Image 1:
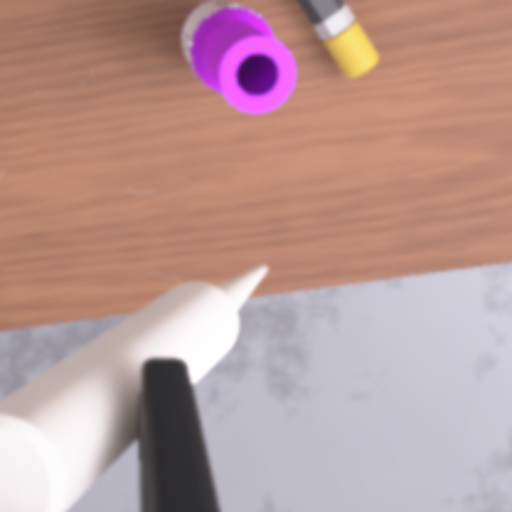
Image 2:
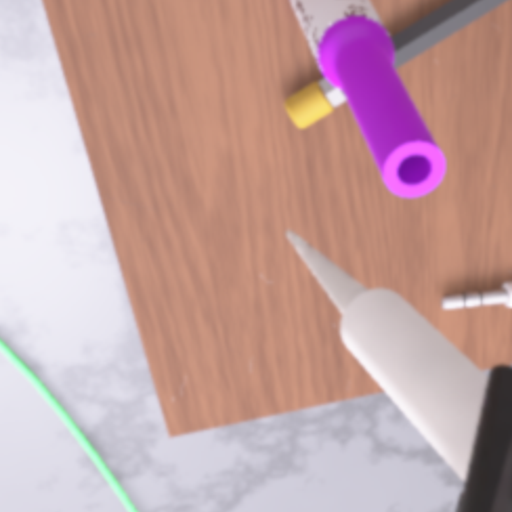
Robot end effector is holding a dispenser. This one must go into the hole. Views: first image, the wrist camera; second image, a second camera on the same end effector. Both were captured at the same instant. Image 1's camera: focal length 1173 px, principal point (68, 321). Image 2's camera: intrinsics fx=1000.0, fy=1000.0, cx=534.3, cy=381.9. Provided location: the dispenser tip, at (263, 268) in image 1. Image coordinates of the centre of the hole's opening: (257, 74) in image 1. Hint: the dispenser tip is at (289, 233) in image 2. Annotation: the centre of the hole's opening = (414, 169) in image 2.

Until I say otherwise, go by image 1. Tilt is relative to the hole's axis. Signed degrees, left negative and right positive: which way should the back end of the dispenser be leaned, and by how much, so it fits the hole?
+18°
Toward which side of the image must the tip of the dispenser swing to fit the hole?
Left
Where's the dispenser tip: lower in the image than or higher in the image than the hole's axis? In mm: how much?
36 mm lower
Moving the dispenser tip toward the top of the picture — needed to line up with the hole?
yes
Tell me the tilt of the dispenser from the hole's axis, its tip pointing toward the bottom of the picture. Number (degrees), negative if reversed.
5
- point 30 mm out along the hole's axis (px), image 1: (274, 91)
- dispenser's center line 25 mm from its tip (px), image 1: (236, 290)
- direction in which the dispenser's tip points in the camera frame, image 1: [0.35, -0.20, 0.92]
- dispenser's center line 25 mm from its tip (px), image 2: (324, 270)
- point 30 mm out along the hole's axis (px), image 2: (449, 239)
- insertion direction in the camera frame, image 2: [-0.35, -0.68, 0.64]
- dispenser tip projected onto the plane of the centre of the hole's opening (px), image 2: (269, 172)
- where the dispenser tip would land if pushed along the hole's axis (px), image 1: (250, 239)
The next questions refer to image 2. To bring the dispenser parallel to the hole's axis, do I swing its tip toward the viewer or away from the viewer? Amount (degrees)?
14 degrees toward
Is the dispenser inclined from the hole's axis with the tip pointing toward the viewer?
no
